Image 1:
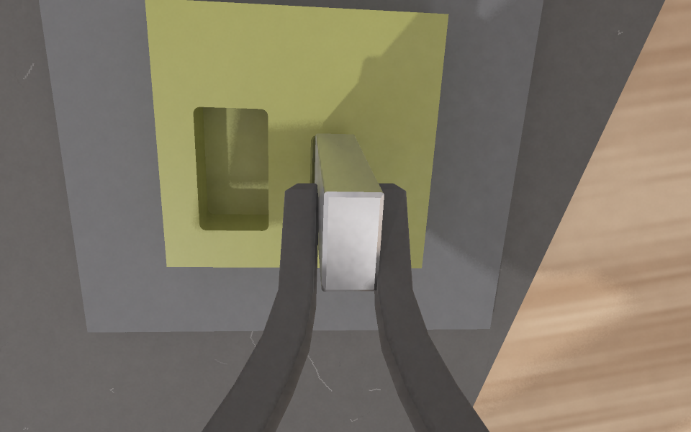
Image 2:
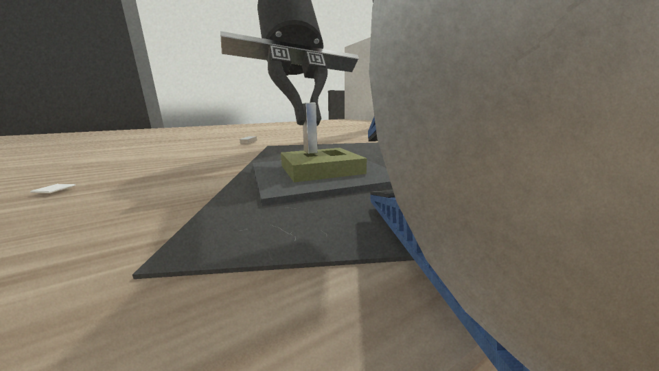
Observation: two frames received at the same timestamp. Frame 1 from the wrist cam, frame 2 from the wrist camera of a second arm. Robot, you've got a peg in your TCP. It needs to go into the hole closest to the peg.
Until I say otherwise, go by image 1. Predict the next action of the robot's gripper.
Move the peg 1.8 mm down in the image. Then guide it straight in.
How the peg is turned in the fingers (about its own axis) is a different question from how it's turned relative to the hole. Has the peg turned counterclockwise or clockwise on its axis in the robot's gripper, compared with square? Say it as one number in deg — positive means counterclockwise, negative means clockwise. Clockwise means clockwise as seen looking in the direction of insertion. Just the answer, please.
-2
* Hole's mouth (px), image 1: x=332, y=174
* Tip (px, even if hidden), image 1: x=334, y=168
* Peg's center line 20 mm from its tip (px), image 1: x=341, y=199
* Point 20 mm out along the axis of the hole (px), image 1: x=339, y=203
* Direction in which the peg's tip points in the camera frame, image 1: [-0.08, -0.35, 0.93]
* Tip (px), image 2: x=310, y=152
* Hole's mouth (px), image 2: x=310, y=154
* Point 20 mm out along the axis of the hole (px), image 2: x=309, y=130
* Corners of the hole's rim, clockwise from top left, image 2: x=303, y=153, x=312, y=152, x=317, y=155, x=307, y=156
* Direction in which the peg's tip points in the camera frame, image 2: [0.02, 0.96, 0.29]
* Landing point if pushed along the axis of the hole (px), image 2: x=310, y=155
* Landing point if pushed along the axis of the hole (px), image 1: x=333, y=165
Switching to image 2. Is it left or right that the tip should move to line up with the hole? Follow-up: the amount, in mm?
0.4 mm left
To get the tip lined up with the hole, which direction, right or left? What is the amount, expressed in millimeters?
0.4 mm left
